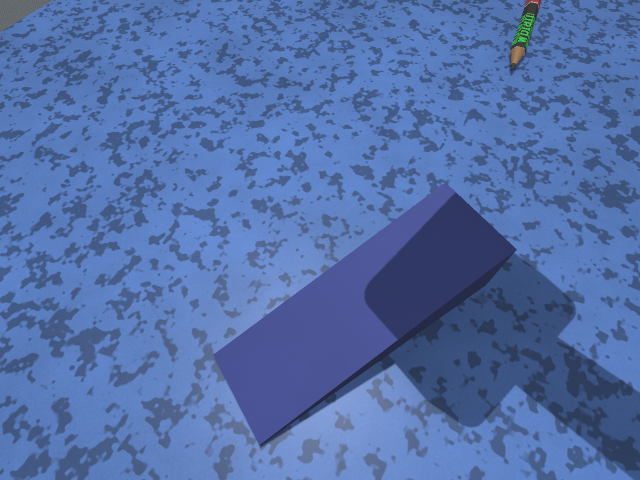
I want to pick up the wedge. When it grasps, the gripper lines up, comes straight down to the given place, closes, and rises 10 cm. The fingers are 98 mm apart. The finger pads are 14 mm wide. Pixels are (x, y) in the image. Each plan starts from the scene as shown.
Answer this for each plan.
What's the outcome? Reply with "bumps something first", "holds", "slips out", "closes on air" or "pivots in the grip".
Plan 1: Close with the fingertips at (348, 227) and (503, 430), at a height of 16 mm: holds
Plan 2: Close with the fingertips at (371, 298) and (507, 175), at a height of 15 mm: bumps something first
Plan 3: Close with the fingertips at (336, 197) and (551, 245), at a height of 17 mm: slips out
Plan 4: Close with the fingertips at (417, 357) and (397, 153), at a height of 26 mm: slips out
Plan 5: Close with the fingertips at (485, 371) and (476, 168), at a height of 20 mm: slips out
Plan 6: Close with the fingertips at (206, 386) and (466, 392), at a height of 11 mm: slips out
